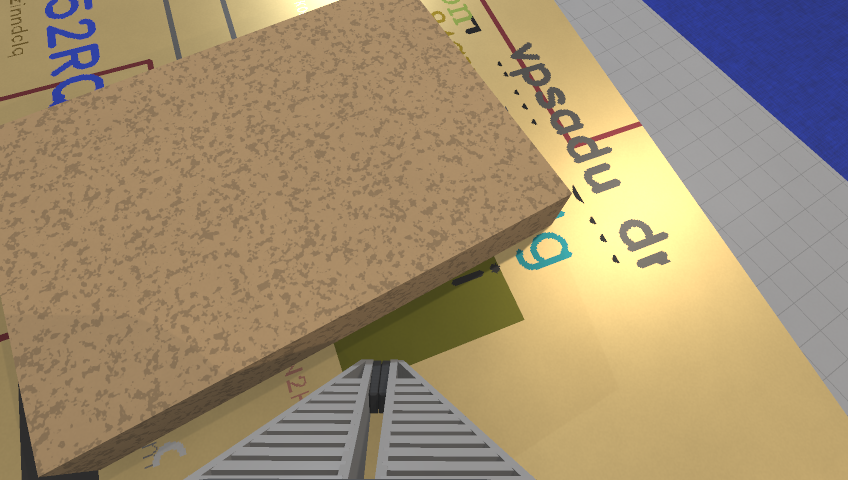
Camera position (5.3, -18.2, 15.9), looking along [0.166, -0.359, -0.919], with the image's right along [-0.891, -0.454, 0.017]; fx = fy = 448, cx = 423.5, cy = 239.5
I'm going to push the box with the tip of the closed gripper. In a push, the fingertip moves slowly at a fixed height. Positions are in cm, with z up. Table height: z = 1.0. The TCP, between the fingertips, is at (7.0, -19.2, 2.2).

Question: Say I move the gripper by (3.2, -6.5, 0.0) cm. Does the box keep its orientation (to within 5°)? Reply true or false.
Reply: false
